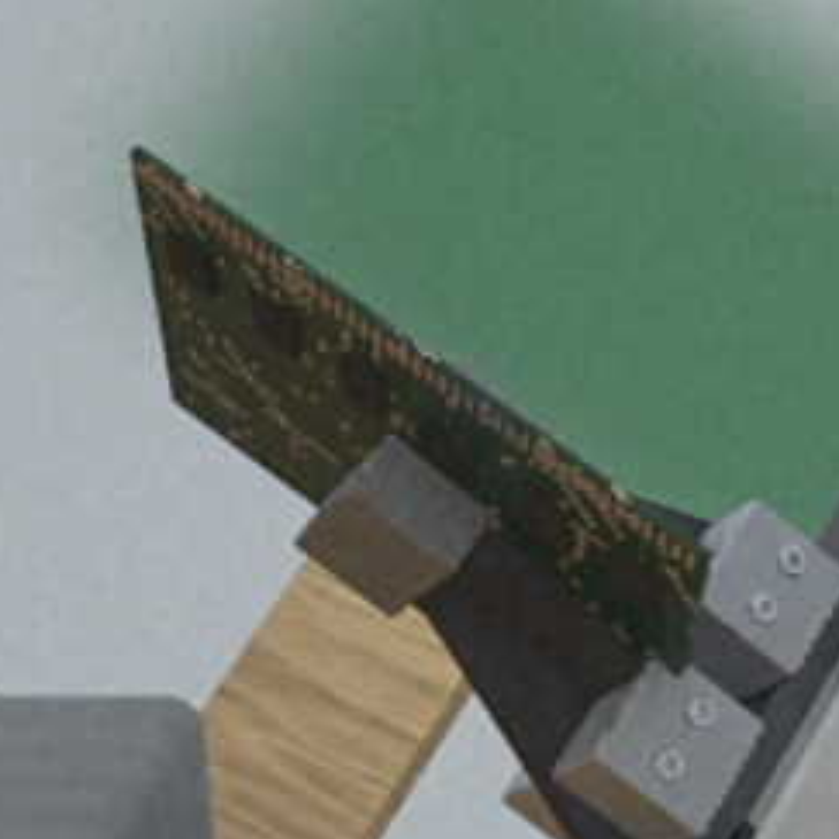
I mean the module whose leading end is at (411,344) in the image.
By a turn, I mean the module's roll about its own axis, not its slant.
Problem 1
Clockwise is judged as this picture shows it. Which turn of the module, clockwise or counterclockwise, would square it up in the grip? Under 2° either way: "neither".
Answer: counterclockwise
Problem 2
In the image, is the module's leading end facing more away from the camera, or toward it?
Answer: toward
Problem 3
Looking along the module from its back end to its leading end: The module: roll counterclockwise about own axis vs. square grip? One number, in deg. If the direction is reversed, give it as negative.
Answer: 7.8
